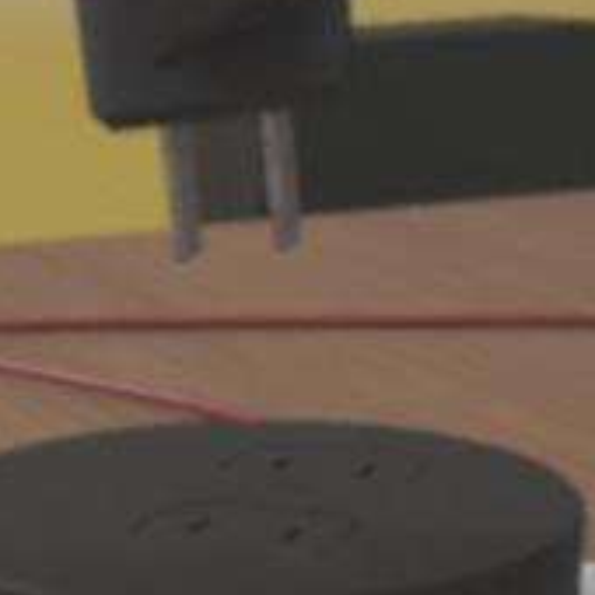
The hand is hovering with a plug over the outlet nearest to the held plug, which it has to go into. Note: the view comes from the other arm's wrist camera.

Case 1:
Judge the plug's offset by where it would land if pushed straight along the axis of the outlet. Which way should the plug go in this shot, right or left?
It should go right.

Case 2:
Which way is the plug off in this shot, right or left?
It's off to the left.

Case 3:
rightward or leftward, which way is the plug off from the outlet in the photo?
leftward

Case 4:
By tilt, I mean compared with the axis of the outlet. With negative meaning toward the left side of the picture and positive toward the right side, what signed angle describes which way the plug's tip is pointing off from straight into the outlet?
+6°

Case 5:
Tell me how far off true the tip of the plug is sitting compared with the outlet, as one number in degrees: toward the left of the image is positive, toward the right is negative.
-6°

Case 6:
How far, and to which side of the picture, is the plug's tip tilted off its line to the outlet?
6° to the right

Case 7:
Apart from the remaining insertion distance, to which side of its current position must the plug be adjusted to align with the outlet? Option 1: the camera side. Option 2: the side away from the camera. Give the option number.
2

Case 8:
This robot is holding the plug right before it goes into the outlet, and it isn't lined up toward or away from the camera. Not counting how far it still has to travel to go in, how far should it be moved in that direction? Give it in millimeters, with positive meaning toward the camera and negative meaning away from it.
-2.5 mm

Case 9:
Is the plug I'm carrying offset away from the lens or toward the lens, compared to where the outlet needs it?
It's offset toward the lens.
